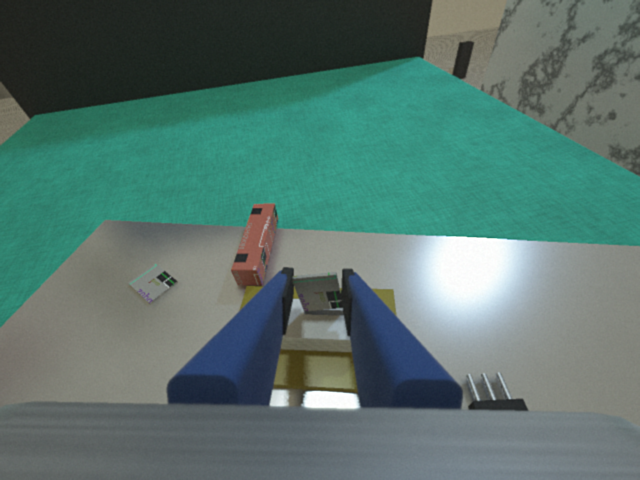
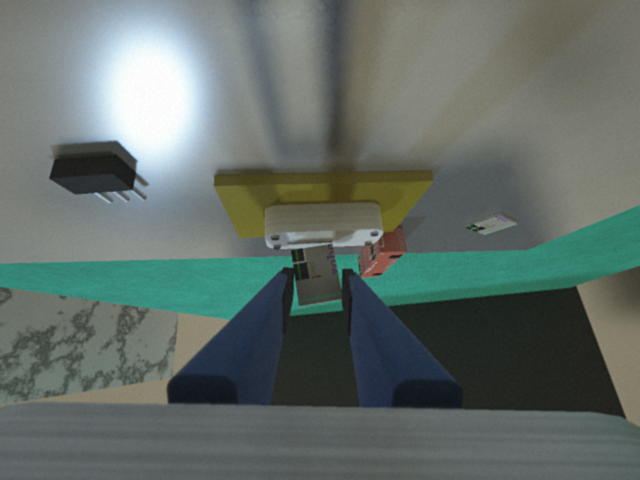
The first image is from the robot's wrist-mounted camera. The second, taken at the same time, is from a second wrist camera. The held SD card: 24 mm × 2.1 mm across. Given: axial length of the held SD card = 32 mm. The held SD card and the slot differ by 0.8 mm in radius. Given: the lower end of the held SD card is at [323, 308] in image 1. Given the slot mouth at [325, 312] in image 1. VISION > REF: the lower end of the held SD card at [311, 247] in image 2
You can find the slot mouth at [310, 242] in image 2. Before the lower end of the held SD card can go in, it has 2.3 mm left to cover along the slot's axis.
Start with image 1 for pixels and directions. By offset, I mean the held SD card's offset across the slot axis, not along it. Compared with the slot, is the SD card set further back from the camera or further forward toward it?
Further back

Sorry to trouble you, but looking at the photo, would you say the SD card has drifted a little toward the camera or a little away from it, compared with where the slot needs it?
away

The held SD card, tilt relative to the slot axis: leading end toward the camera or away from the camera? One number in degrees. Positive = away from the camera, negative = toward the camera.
-1

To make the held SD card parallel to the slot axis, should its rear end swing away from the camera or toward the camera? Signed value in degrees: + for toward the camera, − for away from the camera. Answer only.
+1

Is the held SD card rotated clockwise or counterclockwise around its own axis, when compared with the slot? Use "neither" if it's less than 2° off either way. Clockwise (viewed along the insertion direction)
counterclockwise

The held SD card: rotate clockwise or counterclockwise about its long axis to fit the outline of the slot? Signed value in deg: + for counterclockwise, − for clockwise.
-4

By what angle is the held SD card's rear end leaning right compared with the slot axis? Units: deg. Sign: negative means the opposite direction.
-5
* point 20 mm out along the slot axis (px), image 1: [322, 293]
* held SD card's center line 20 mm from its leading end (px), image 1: [317, 288]
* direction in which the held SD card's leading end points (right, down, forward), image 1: [0.17, 0.70, 0.69]
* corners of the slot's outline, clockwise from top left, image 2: [287, 242], [332, 240], [331, 242], [287, 244]
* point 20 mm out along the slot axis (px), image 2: [312, 276]
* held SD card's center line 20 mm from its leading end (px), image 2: [317, 281]
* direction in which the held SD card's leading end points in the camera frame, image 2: [-0.17, -0.93, 0.33]
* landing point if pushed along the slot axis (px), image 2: [311, 243]
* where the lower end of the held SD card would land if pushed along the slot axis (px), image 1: [323, 310]
